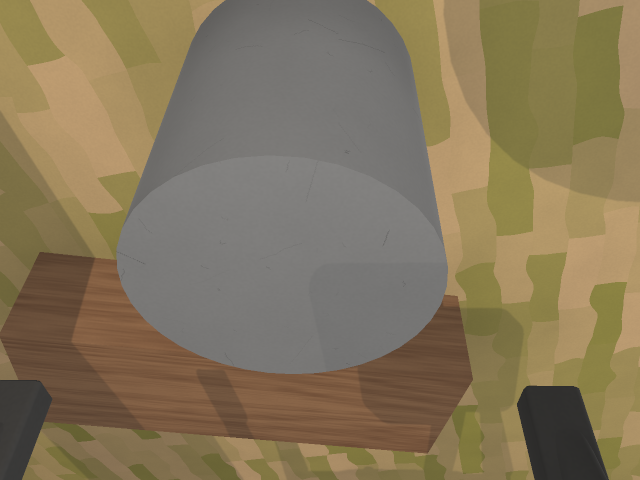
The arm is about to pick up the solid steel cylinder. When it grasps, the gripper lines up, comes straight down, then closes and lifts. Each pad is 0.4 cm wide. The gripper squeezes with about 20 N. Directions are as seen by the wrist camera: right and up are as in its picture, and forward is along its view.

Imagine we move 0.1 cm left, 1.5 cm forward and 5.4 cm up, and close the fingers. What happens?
It slips out of the fingers as they lift.

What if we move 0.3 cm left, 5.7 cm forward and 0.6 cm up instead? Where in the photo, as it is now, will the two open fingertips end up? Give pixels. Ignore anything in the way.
(129, 319) and (439, 321)

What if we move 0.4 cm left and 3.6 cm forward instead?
(100, 352) and (454, 356)

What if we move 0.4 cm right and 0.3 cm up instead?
(66, 372) and (538, 377)
